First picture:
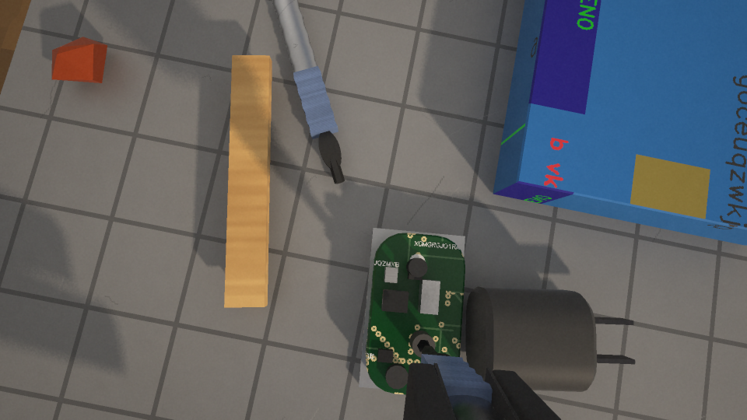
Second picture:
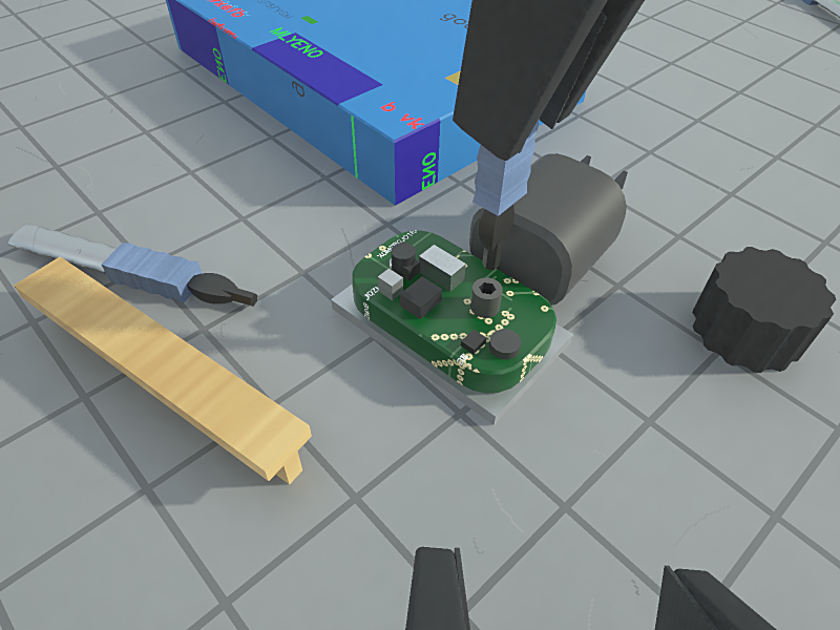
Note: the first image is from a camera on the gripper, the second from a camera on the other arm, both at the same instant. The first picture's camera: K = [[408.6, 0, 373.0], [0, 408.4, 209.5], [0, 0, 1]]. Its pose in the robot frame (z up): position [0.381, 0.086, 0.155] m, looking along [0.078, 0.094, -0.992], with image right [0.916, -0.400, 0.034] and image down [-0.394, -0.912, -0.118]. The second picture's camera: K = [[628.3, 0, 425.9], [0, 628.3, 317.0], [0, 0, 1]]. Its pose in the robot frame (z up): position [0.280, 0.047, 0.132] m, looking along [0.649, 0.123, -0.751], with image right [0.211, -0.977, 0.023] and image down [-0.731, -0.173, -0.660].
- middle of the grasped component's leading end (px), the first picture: [427, 351]
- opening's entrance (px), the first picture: [423, 346]
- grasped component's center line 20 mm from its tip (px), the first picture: [441, 369]
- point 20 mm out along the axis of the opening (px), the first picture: [435, 361]
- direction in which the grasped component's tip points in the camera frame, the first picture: [-0.03, 0.12, 0.99]
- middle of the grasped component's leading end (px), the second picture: [490, 264]
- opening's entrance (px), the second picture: [487, 288]
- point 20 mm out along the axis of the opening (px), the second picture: [496, 226]
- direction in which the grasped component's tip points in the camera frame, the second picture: [-0.02, 0.66, 0.75]
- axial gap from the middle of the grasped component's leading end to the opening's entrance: 8.1 mm
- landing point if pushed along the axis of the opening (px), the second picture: [487, 288]
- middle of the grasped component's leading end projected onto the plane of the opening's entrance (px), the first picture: [423, 346]

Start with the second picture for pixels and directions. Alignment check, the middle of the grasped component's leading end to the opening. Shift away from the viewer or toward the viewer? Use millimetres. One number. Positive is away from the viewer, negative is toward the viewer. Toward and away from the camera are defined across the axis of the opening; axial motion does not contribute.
0.0

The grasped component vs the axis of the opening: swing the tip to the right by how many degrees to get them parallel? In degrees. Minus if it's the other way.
0

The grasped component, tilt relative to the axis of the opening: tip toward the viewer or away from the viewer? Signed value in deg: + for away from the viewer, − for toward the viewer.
0

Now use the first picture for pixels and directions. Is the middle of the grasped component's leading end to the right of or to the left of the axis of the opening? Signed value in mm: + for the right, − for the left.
0.0
